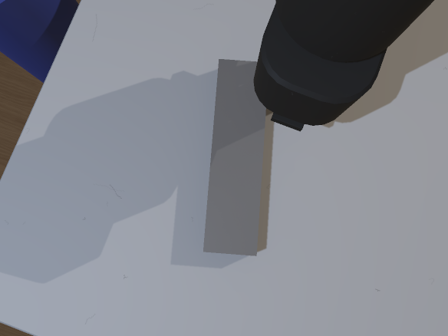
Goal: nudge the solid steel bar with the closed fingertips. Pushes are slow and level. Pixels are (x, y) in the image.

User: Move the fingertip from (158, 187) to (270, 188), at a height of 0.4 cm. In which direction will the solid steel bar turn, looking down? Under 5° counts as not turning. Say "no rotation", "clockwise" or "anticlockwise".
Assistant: anticlockwise
